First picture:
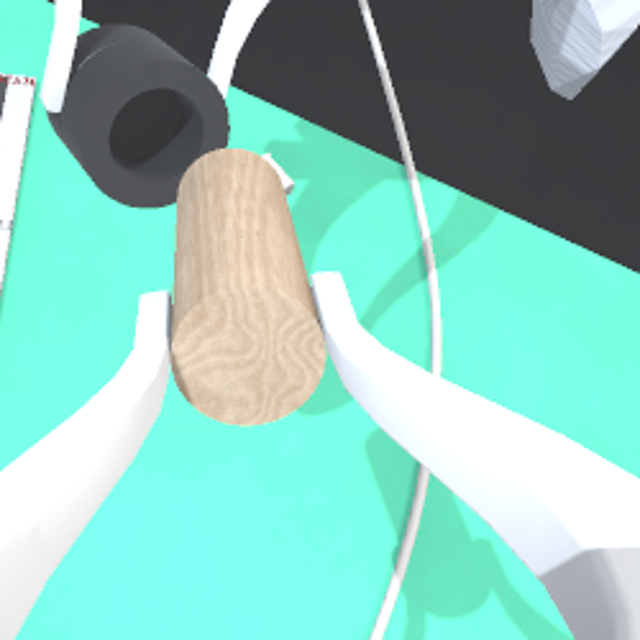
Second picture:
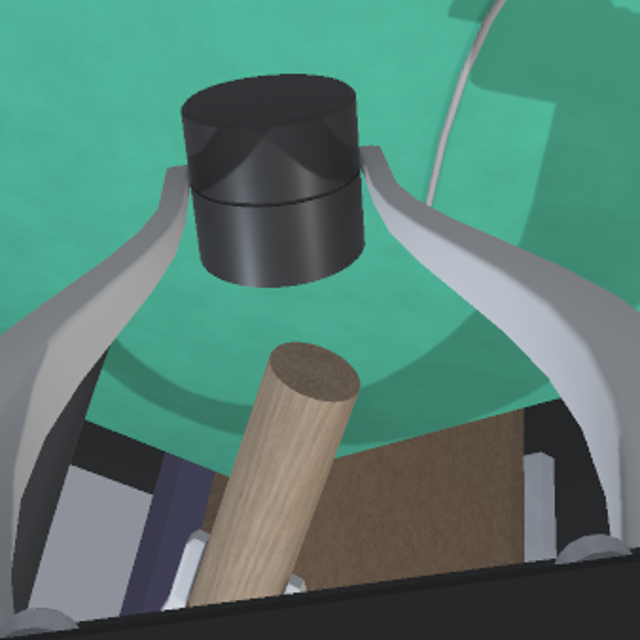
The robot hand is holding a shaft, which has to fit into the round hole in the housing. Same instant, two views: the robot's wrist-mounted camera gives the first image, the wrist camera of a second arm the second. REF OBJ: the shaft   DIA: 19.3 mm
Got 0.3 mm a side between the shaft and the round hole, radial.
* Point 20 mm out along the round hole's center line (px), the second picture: [291, 336]
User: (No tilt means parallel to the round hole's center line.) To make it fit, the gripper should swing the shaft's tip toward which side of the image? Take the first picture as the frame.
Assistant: Left
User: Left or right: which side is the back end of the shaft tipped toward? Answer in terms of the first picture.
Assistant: Left
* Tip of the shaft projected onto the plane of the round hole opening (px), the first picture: [174, 144]
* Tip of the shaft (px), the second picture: [315, 370]
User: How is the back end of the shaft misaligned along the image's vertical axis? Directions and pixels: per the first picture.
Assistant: Tilted up
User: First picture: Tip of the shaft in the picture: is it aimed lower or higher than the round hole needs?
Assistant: lower
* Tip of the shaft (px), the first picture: [231, 200]
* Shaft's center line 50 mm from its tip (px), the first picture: [243, 313]
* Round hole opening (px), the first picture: [157, 136]
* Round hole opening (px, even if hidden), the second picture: [282, 245]
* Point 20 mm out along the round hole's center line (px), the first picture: [193, 172]
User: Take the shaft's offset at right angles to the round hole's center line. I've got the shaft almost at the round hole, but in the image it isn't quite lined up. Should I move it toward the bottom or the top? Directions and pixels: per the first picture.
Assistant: top
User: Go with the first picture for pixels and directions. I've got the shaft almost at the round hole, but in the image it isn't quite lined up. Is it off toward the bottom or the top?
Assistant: bottom
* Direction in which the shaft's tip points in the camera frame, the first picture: [-0.08, -0.34, 0.94]
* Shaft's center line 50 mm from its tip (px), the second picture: [247, 562]
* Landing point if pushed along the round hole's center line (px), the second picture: [303, 239]
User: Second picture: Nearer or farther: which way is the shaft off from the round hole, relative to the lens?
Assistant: Farther
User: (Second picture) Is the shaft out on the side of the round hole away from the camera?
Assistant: Yes
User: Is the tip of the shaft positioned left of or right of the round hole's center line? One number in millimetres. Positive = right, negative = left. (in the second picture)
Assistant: 4
